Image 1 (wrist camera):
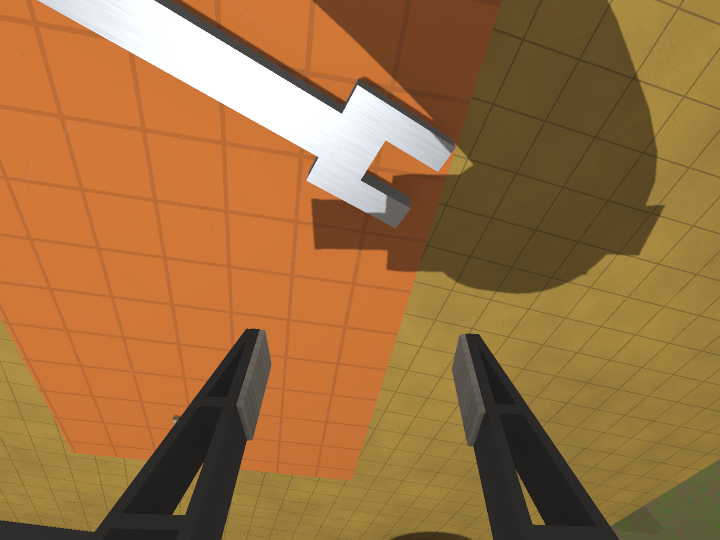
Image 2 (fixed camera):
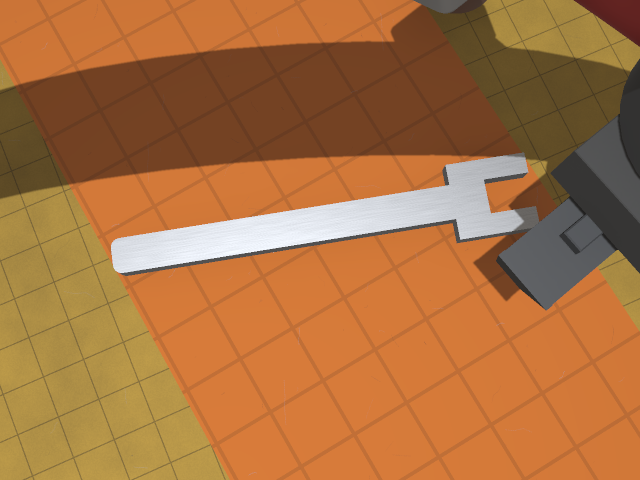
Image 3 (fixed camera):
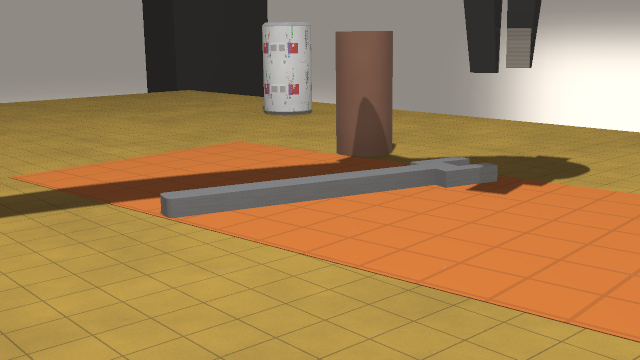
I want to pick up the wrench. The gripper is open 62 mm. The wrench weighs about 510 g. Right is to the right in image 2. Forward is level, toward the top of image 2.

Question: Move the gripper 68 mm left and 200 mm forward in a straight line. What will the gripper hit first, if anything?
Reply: The cylinder
